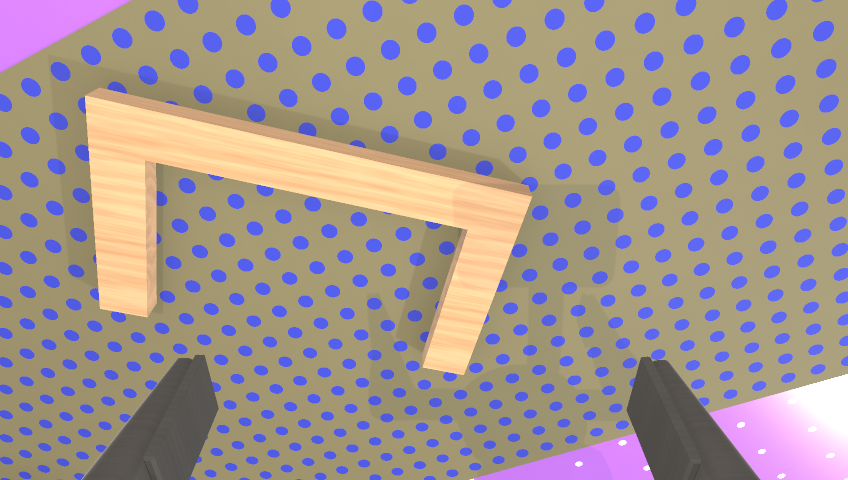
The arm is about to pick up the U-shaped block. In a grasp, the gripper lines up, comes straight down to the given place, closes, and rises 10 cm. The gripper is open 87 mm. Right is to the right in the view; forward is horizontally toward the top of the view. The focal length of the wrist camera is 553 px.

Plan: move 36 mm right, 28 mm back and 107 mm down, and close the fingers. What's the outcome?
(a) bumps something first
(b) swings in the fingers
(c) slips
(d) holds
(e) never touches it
e

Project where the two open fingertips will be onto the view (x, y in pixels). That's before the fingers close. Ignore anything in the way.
(404, 235) and (623, 236)
